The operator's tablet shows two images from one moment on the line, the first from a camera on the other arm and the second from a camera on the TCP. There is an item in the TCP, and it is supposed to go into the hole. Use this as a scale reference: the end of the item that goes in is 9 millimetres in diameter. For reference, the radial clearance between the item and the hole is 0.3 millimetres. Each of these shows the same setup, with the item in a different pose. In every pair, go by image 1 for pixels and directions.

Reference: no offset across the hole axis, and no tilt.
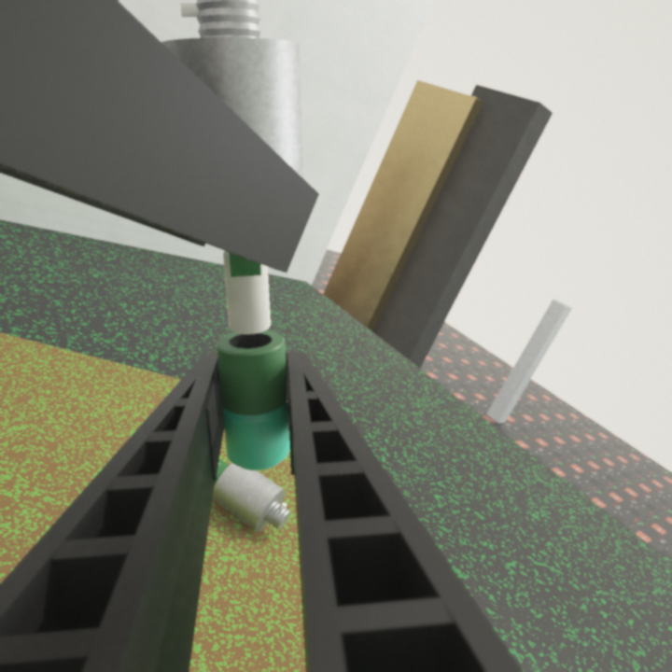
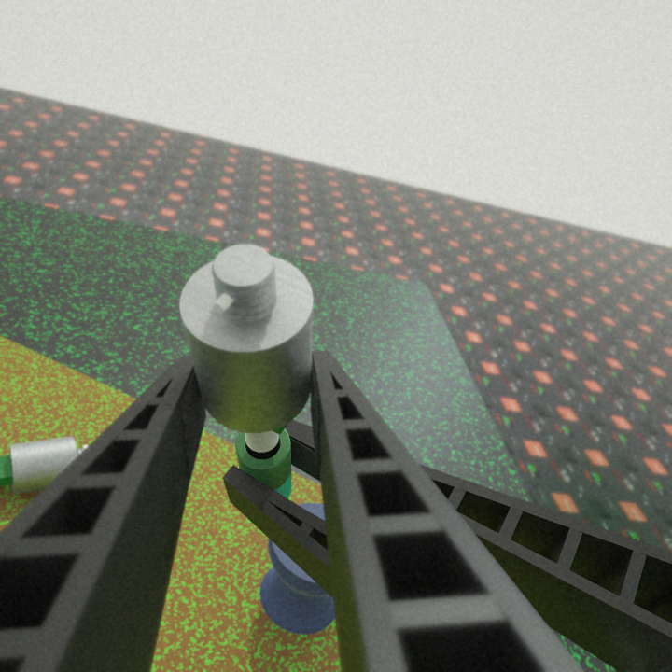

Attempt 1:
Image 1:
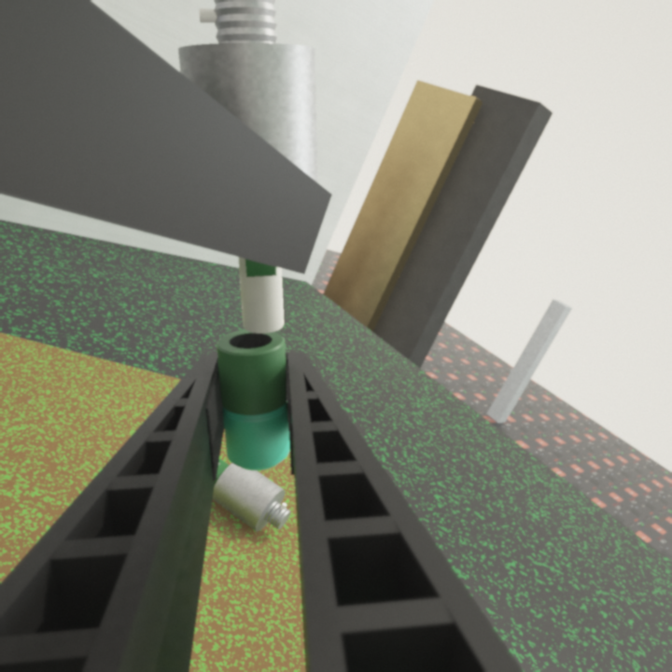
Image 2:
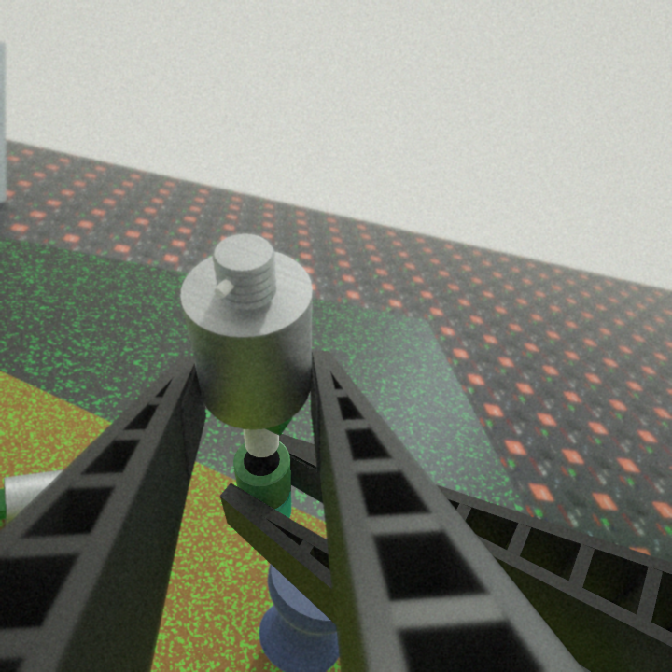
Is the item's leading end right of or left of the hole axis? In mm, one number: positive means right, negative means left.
3.0

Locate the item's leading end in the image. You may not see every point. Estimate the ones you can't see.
(263, 326)

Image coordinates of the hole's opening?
(250, 340)

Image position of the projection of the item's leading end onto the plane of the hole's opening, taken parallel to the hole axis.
(264, 336)

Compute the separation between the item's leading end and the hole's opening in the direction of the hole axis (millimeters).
2.6

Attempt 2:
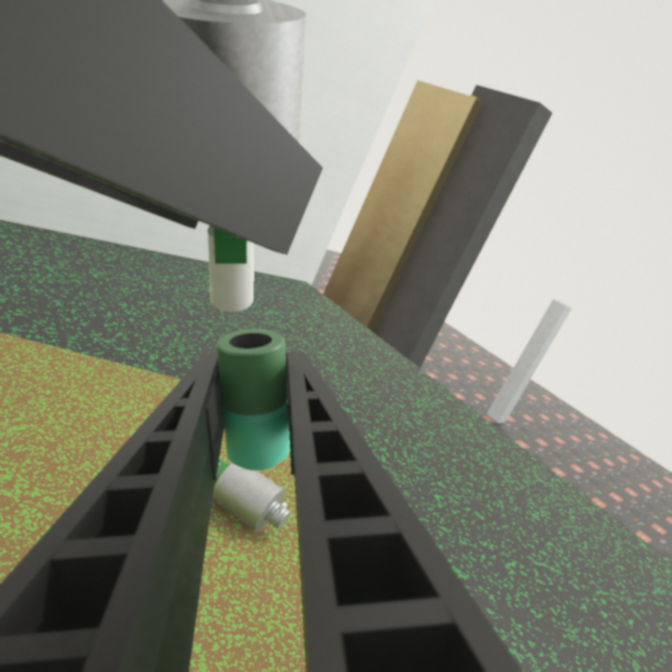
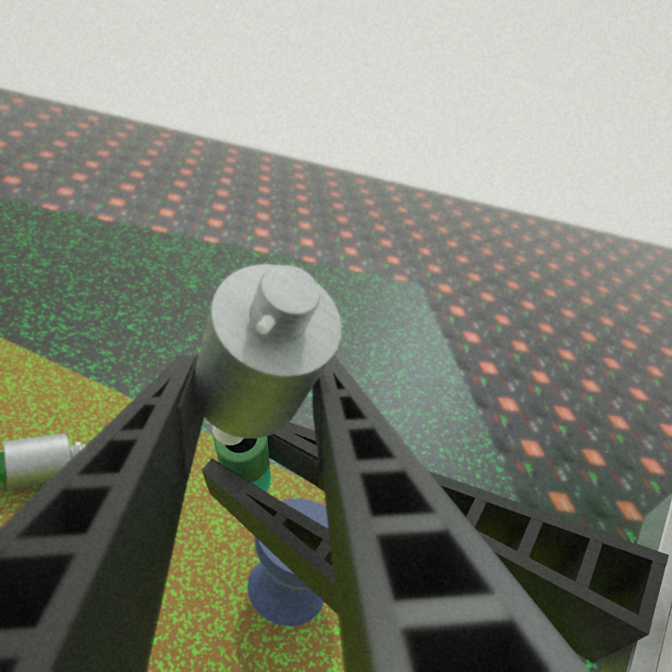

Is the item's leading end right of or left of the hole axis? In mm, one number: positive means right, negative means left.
-3.4

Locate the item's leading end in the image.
(232, 300)

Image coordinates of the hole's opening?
(250, 340)

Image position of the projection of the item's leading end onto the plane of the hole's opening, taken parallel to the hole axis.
(235, 341)

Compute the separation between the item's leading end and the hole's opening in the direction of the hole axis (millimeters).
9.5

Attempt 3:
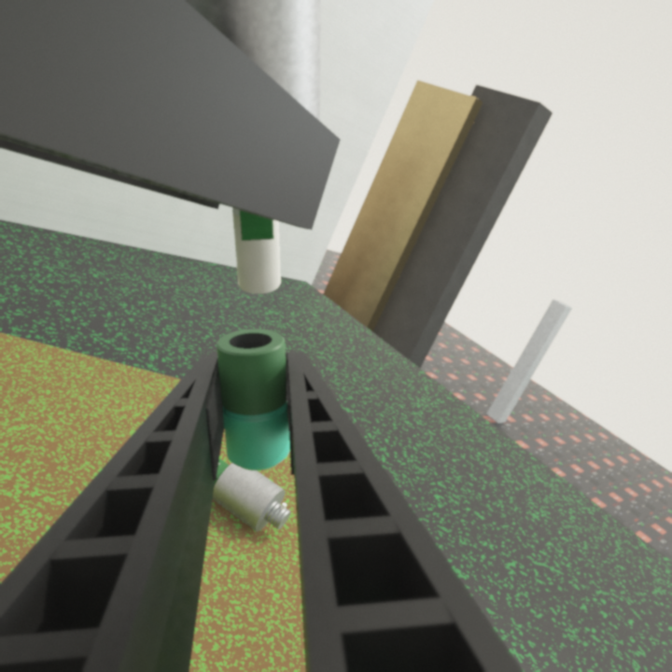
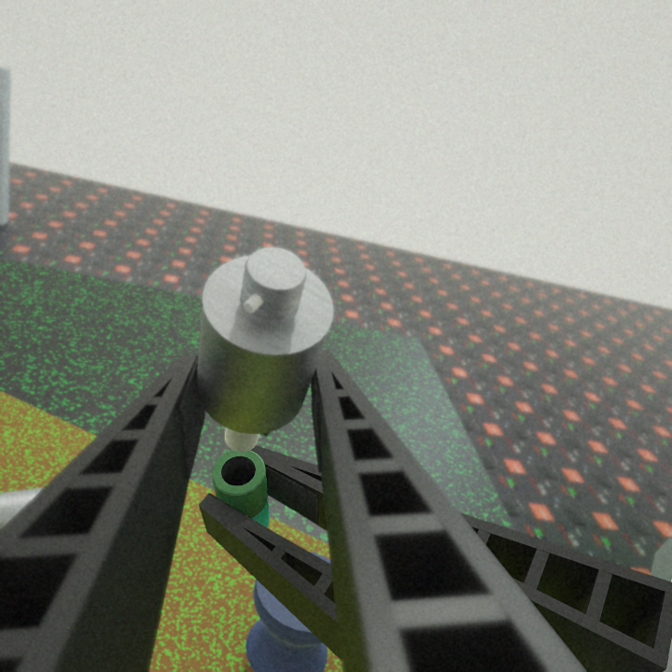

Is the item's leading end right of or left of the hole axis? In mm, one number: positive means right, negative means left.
2.7

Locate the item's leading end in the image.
(259, 283)

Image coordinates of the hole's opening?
(250, 340)

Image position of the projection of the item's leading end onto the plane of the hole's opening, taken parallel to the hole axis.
(262, 340)

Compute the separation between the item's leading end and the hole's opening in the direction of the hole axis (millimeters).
13.0
